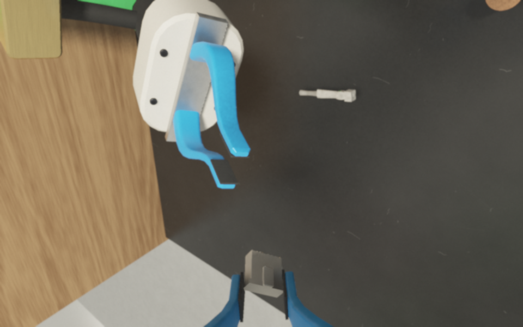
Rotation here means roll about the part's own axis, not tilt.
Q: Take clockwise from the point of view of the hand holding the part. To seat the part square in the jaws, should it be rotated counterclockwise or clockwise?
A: Counterclockwise
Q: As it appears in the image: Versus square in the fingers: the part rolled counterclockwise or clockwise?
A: Clockwise
